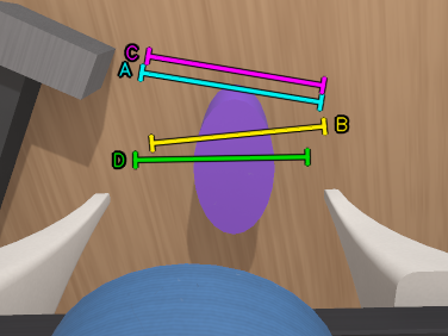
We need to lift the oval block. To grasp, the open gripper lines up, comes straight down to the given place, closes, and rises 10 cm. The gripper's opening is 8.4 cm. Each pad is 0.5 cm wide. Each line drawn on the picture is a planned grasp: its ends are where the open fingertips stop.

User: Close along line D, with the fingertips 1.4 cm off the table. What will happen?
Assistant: It's held firmly, and lifts cleanly.
